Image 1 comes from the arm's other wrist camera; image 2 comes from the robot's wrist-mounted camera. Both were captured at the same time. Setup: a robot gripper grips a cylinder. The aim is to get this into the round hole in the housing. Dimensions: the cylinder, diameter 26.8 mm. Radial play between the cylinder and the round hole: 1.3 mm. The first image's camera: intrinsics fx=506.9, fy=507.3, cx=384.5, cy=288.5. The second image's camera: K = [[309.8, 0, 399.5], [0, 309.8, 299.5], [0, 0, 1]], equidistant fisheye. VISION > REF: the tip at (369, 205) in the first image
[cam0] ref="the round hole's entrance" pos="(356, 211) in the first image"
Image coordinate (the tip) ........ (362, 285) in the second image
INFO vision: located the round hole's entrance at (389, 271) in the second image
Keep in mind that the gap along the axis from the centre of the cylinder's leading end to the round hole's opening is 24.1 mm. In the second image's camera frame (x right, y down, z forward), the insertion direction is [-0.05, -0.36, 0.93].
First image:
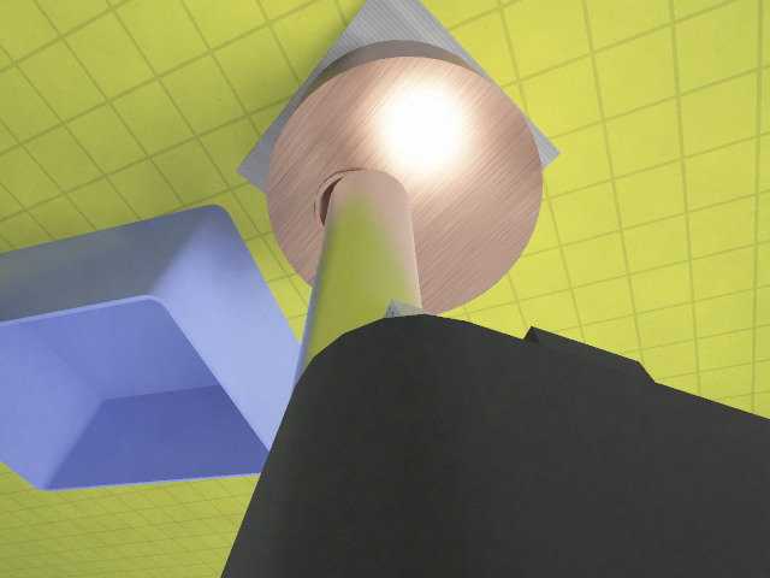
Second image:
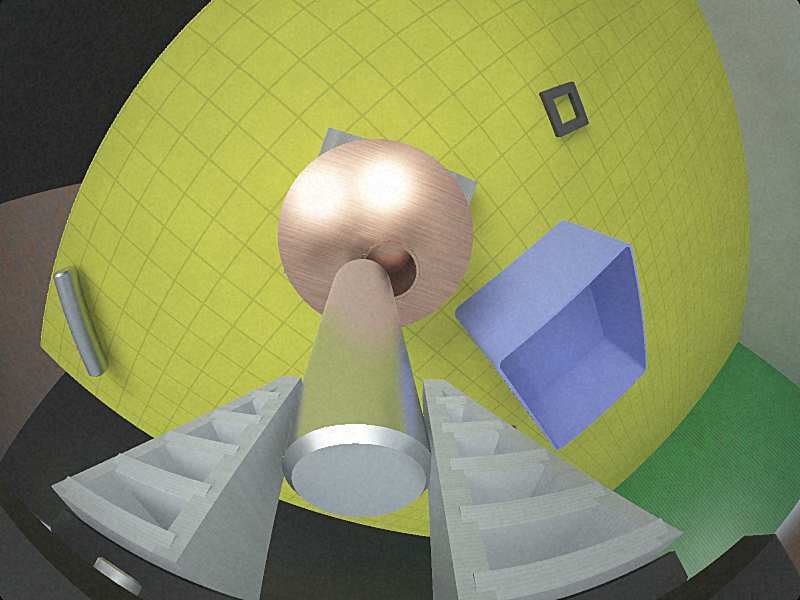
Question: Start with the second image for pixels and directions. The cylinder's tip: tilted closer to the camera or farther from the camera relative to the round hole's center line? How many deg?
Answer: 0 deg
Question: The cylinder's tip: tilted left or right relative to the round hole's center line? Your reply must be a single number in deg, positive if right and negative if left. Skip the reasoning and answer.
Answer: -3
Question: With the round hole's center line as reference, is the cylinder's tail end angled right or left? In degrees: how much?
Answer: 3 deg right
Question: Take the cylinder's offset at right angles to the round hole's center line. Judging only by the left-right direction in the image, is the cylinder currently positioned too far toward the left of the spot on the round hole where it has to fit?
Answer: Yes
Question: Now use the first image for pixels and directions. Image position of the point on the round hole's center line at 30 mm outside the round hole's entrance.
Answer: (355, 245)
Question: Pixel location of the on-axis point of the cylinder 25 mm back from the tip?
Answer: (368, 241)
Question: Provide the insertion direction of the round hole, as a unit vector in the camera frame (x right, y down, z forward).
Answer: [-0.03, -0.52, 0.85]
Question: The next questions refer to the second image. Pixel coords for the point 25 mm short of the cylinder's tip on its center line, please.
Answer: (361, 306)
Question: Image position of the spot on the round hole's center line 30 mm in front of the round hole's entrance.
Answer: (390, 290)
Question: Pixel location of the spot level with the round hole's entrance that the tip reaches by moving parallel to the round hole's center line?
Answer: (365, 271)
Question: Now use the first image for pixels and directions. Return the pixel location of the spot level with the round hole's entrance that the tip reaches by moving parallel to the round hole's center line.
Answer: (369, 180)
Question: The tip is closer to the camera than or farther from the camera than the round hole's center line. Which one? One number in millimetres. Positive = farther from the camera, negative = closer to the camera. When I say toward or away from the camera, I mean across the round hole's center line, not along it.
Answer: -12.4
